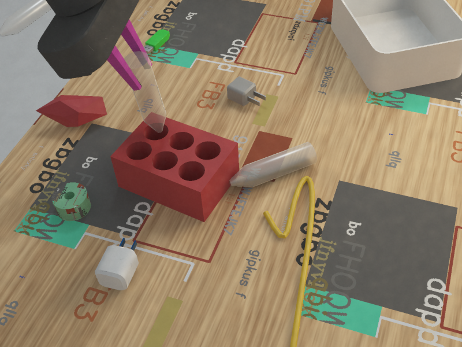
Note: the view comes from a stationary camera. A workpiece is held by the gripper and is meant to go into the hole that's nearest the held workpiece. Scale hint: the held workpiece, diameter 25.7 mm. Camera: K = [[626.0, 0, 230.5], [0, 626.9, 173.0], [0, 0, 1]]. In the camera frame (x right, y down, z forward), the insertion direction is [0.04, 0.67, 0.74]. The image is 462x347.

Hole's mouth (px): (155, 131)
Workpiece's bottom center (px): (159, 130)
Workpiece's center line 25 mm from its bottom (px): (154, 114)
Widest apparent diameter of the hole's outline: 25 px
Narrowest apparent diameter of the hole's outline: 17 px
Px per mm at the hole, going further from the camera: 0.6
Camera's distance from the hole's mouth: 69.9 cm
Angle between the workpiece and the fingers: 15°
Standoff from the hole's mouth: 2 mm
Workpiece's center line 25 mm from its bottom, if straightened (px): (156, 113)
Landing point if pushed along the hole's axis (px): (159, 131)
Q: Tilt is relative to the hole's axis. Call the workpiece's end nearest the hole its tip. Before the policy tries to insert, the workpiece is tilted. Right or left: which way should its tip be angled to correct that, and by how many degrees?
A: Left, 6 degrees
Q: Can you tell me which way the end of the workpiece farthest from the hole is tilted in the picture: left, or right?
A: Left
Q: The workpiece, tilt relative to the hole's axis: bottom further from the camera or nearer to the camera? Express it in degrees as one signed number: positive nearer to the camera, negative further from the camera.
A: -2
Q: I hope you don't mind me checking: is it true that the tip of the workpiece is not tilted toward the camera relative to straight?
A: Yes
